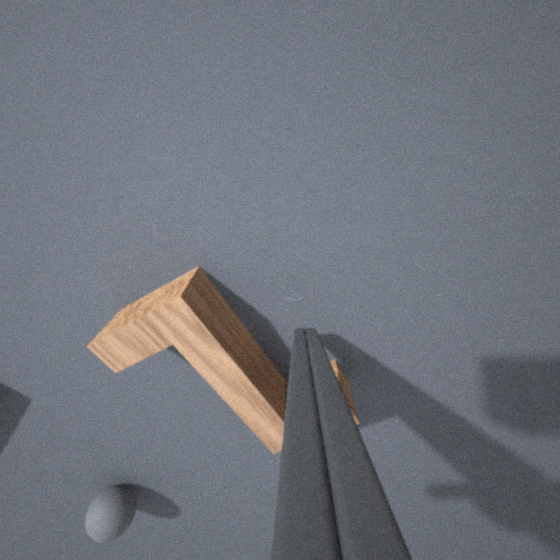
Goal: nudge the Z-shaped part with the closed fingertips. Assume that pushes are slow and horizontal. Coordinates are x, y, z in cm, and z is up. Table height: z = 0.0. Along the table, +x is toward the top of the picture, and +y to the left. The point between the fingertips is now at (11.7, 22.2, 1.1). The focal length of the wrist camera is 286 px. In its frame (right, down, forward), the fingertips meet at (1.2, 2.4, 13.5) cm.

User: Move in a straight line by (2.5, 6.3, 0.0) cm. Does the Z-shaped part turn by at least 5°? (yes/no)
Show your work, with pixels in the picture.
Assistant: The push goes from (304, 331) to (162, 283).
In the picture, it goes mostly left.
The center of mass is at (238, 365). Projected to the push's height, it's at (239, 360).
The push's line passes above the center of mass.
Pushing left, above the center of mass, turns it counterclockwise.
Answer: yes

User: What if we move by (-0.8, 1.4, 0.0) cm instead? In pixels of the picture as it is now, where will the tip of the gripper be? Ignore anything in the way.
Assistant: (274, 344)

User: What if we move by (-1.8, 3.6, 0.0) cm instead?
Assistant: (231, 360)
